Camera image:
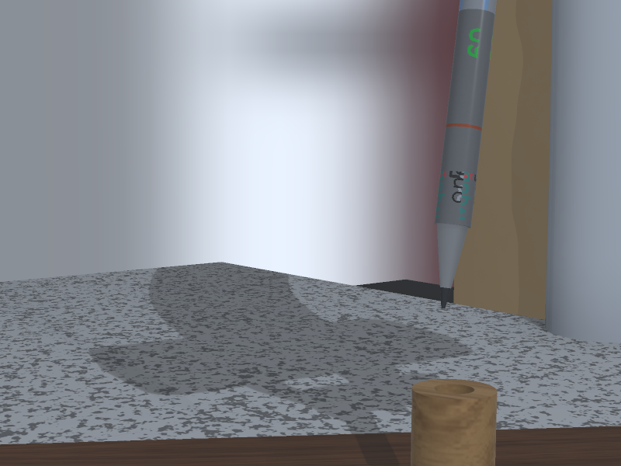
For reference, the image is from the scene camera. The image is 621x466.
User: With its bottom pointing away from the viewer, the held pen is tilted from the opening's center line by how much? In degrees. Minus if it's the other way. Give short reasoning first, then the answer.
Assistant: If it were straight, the held pen would be seen about 80° from end-on
It's seen about 90° from end-on
Its top leans 90 - 80 = 10° away from the viewer, so its bottom points toward the viewer
Answer: -10

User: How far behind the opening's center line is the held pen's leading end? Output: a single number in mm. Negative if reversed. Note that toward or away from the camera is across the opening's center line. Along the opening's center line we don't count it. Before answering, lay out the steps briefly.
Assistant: Bottom at [443, 308], opening at [454, 388]
Gap along the axis ≈ 18.3 mm
Pushed straight in, it lands at [441, 384]
Its miss has a component of 4.1 px away from the viewer
Scale that way ≈ 1.02 px/mm
Offset = 4.1 / 1.02 = 4.0 mm
Answer: +4.0

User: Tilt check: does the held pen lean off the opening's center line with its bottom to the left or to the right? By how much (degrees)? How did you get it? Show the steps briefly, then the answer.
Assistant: Bottom at [443, 308]
50 mm back along its center line: [466, 100]
If it were straight, that would be at [447, 95]
The difference has a component of 19.3 px to the right
At about 4.28 px/mm, that's 19.3 / 4.28 = 4.5 mm
Its top leans asin(4.5 / 50) = 5° that way, so its bottom points to the left
Answer: 5 degrees left

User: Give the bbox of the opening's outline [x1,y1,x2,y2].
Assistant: [434, 384, 474, 394]

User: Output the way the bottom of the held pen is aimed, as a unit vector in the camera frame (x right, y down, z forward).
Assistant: [-0.12, 0.99, -0.06]

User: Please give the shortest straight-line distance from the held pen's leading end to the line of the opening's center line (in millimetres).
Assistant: 5.0
